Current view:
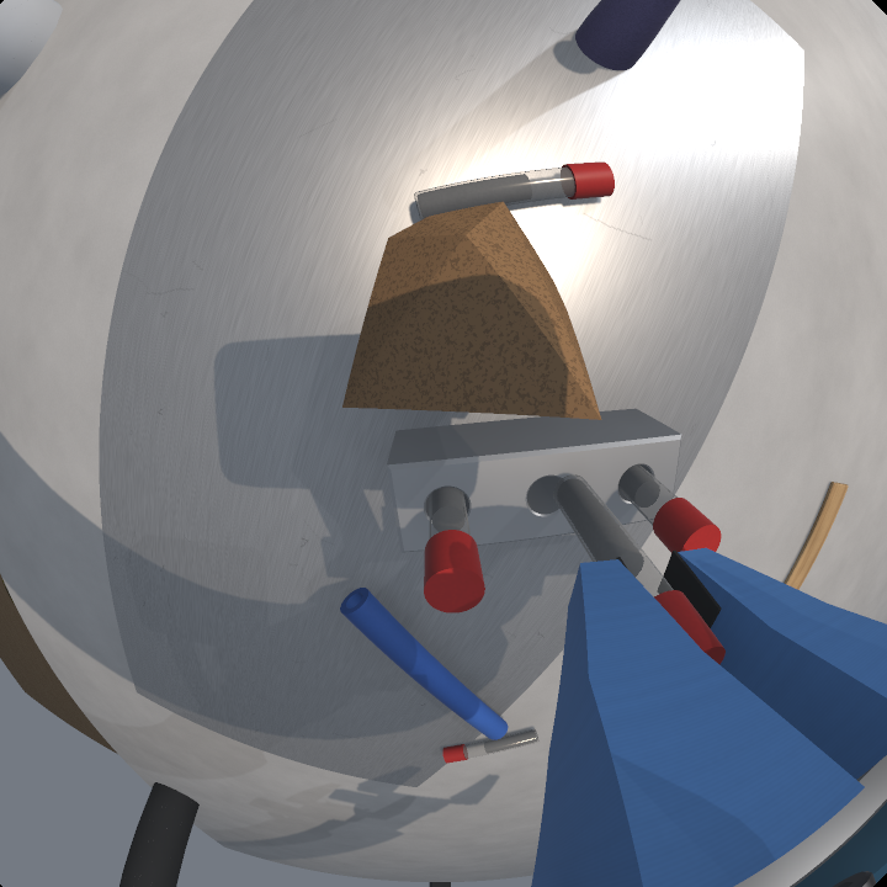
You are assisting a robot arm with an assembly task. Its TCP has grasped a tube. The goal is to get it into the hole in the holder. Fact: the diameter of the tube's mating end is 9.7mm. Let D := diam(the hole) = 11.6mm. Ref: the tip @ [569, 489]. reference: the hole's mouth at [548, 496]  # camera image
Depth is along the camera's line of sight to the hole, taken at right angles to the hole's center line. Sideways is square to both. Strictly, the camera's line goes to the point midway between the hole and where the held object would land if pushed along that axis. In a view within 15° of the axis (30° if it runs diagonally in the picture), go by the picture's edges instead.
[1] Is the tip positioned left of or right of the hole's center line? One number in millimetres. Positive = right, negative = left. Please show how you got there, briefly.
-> Tip at [569, 489], hole at [548, 496]
Gap along the axis ≈ 3.0 mm
Pushed straight in, it lands at [566, 485]
Its miss has a component of 21.1 px right
Scale that way ≈ 3.71 px/mm
Offset = 21.1 / 3.71 = 5.7 mm
Final answer: +5.7

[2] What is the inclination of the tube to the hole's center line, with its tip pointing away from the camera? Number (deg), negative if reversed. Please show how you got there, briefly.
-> If it were straight, the tube would be seen about 33° from end-on
It's seen about 36° from end-on
Its tail end leans 36 - 33 = 3° farther from the camera, so its tip points closer to the camera
Final answer: -3

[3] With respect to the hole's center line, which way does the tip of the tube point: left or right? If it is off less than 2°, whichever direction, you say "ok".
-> ok

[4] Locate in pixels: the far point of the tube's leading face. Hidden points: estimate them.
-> [576, 500]

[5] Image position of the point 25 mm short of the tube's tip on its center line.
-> [609, 545]

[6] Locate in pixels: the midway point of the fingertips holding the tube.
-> [639, 574]

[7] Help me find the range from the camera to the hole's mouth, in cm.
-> 10.5 cm

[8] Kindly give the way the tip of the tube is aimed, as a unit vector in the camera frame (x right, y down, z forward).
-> [-0.05, -0.36, 0.93]

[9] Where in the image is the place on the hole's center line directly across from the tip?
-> [551, 501]

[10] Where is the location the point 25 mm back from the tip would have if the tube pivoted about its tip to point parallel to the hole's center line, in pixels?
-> [606, 542]
